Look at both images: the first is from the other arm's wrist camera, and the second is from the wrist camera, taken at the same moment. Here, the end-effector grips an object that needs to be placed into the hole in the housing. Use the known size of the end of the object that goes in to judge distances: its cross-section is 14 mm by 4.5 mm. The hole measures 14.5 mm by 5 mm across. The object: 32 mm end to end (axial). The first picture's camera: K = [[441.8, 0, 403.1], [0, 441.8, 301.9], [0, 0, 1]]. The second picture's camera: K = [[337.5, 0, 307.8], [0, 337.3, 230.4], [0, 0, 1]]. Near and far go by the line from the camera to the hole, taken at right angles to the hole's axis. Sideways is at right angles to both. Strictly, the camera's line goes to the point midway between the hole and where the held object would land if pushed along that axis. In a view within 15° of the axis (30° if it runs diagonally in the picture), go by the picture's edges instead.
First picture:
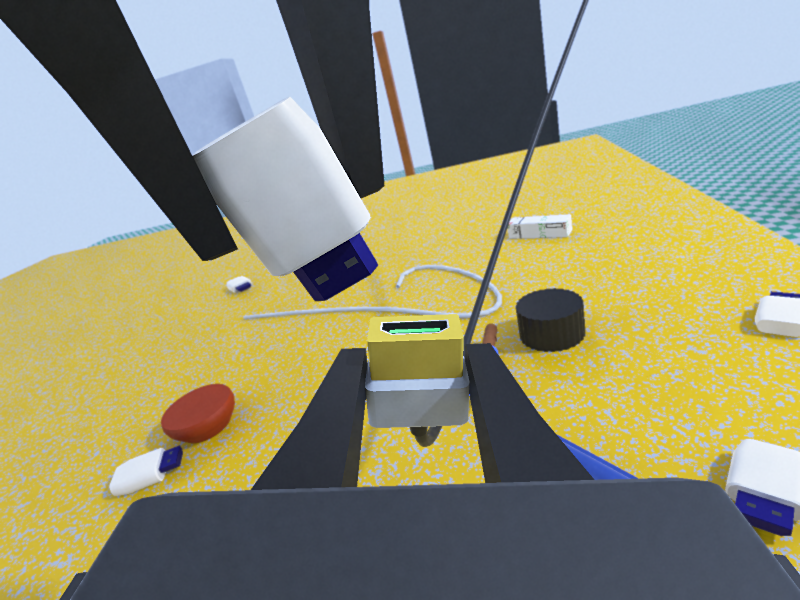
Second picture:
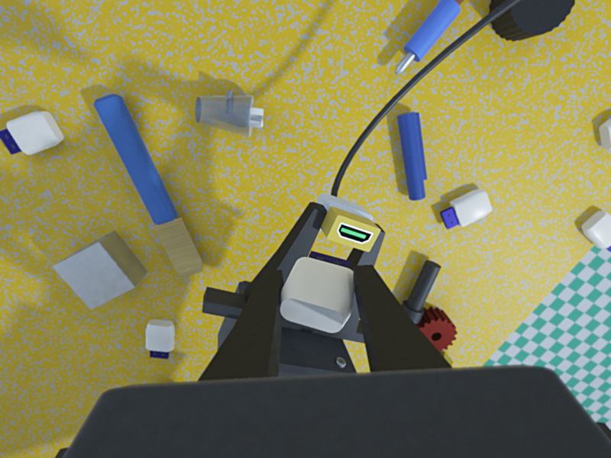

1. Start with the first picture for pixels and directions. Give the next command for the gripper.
Tilt the object's tail end 24° right and 6° farther from the camera, pivoting on its tip. Turn it 13° clockwise, as seen from its tail end. Move the object 13.2 mm right and 6.6 mm farther from the camera. Then guide it straight in.
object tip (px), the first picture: (347, 283)
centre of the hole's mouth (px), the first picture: (414, 327)
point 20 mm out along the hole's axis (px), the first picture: (411, 241)
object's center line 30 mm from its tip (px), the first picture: (249, 138)
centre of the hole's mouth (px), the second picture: (354, 234)
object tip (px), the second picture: (329, 260)
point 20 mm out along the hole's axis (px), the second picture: (374, 258)
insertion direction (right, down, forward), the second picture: [-0.22, -0.42, 0.88]
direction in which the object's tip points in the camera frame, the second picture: [0.20, -0.38, 0.90]
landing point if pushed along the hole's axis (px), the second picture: (318, 242)
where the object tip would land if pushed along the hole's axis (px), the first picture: (354, 348)
